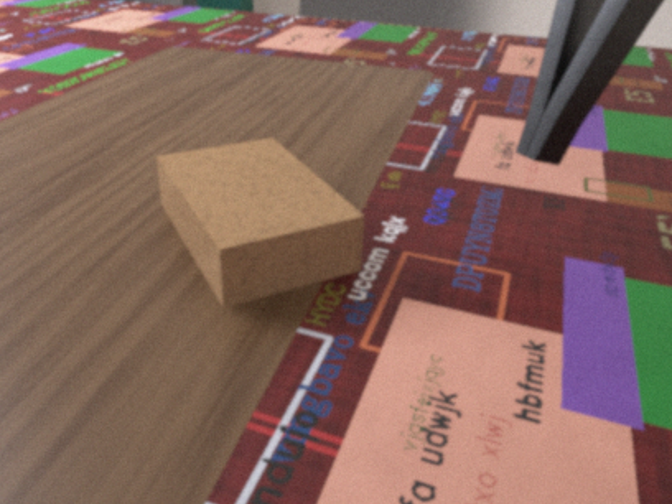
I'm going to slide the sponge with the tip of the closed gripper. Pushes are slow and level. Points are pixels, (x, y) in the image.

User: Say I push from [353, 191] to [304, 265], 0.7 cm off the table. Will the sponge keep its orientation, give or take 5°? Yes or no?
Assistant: No
